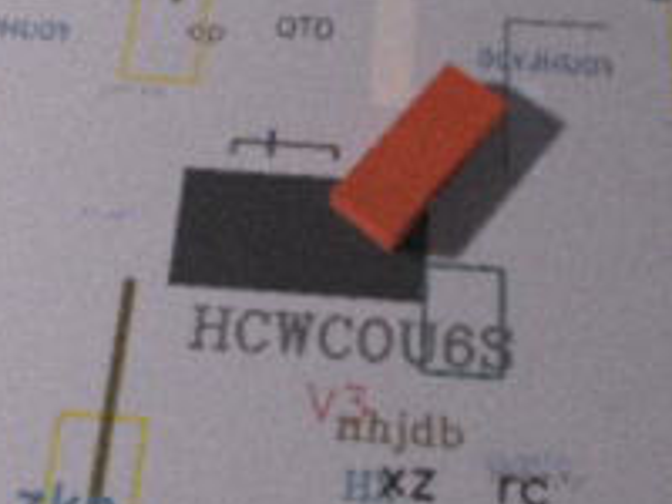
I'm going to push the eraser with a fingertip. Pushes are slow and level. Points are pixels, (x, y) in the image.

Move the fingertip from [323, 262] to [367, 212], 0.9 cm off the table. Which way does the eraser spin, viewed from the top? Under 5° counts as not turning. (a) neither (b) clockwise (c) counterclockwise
a
